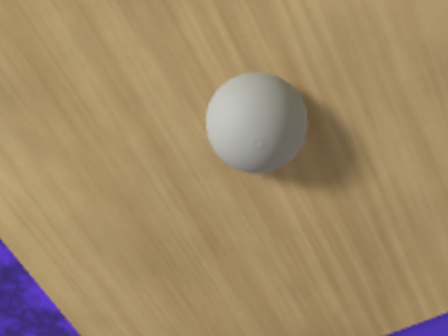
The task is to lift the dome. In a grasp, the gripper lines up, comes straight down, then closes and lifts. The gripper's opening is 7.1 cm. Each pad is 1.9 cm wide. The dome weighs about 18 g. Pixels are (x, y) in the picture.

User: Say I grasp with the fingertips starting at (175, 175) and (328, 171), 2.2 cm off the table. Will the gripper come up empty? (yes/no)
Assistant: yes
